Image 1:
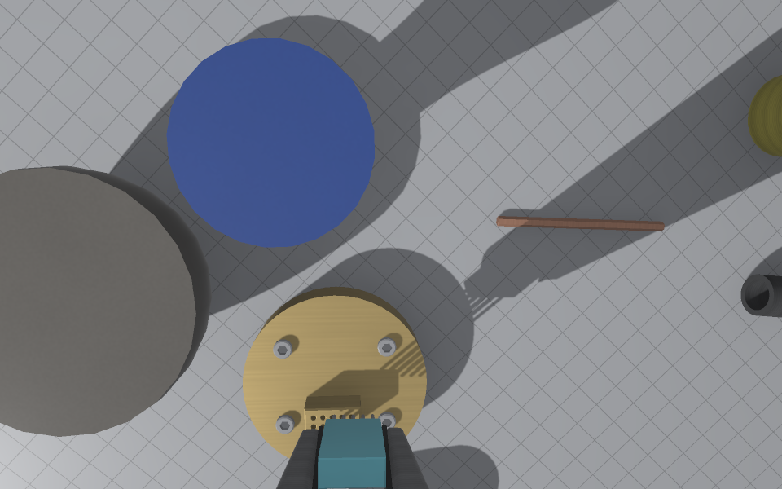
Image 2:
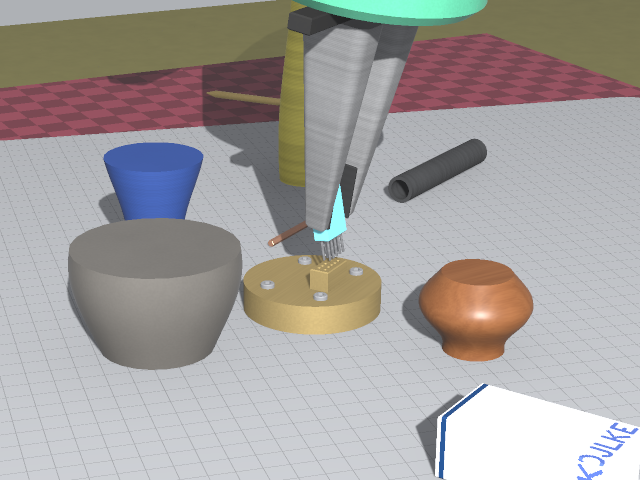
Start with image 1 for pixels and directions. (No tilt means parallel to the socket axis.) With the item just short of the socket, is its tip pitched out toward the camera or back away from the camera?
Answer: Back away from the camera
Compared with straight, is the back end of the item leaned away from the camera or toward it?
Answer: Toward the camera
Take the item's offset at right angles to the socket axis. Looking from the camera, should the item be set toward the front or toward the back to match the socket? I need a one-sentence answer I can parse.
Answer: It should be set toward the back.
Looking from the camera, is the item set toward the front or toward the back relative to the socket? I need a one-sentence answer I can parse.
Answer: It is set toward the front.
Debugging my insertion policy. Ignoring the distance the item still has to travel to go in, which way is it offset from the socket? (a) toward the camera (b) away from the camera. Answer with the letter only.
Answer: a
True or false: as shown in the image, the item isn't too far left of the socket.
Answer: True
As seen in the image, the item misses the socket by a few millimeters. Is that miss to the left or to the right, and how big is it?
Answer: To the right, 5.5 mm
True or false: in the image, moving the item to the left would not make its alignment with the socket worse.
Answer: True
